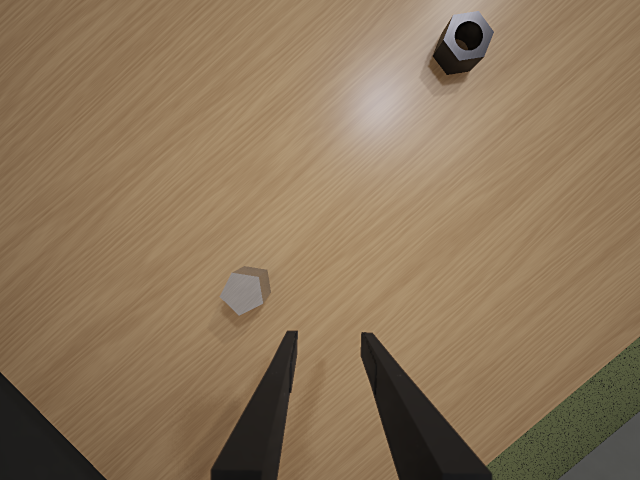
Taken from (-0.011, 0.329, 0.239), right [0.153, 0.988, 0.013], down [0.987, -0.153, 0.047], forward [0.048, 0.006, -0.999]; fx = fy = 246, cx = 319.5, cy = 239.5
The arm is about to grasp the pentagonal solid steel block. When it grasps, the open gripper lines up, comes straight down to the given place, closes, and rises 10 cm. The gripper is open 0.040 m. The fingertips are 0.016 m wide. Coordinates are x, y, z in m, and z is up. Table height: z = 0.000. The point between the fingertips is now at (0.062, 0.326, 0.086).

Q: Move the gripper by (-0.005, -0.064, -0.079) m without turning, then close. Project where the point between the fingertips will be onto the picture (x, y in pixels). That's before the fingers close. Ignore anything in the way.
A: (258, 309)

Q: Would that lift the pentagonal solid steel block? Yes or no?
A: No
